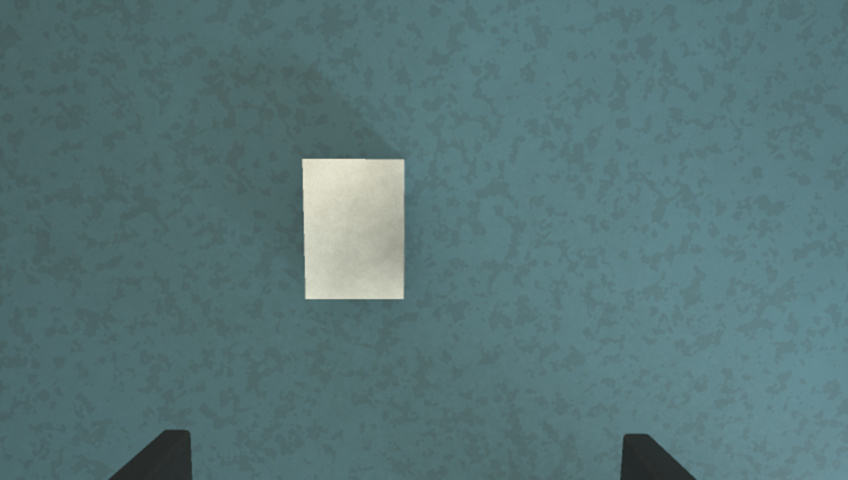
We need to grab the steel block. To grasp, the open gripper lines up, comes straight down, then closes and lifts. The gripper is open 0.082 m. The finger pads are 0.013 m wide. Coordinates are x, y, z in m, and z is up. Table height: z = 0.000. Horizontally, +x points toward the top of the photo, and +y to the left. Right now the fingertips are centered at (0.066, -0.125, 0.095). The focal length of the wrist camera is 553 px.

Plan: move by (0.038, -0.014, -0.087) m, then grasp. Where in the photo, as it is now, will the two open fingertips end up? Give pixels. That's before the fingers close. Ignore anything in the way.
(329, 218) and (571, 222)

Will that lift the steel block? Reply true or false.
false
